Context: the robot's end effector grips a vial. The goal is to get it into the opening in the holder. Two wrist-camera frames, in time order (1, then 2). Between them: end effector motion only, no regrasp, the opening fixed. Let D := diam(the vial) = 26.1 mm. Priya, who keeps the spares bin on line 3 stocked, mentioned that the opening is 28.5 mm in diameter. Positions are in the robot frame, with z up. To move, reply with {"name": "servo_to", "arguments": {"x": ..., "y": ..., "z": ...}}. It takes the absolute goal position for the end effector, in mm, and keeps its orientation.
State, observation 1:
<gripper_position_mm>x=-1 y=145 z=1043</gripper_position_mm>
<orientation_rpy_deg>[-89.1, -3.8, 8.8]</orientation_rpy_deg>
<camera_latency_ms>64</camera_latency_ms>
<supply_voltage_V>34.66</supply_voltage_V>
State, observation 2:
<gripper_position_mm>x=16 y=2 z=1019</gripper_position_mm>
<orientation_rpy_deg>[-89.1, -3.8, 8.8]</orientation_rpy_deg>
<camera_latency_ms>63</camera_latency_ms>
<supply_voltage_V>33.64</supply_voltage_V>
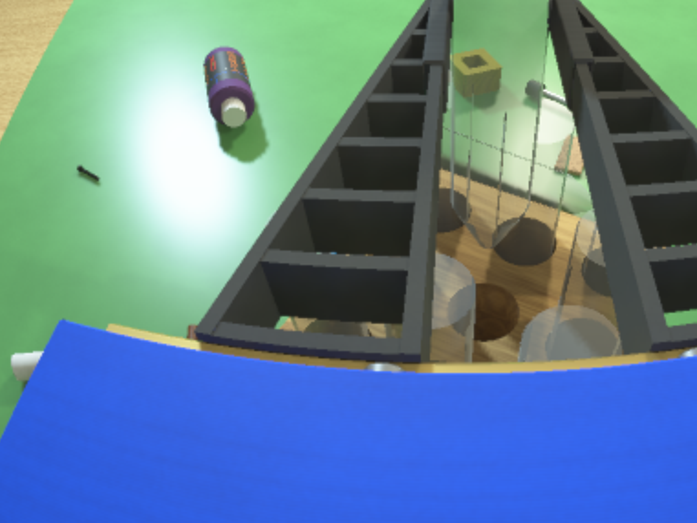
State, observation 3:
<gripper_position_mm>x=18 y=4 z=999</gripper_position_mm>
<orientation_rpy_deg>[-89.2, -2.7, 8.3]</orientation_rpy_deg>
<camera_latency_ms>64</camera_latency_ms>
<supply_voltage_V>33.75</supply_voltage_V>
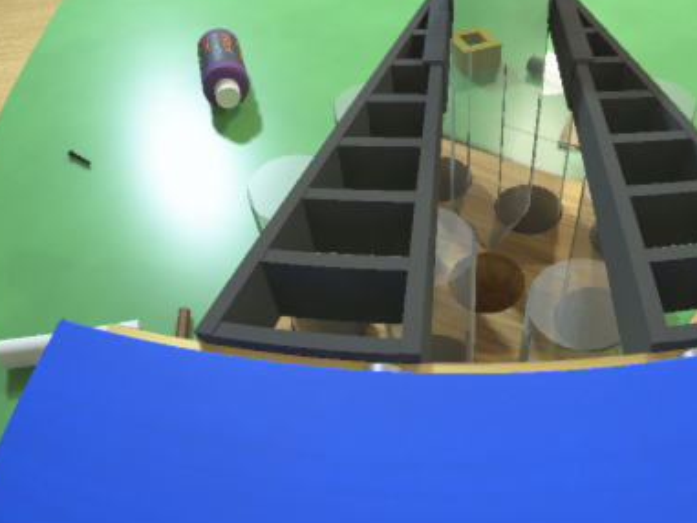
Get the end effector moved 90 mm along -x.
{"name": "servo_to", "arguments": {"x": -72, "y": 4, "z": 999}}
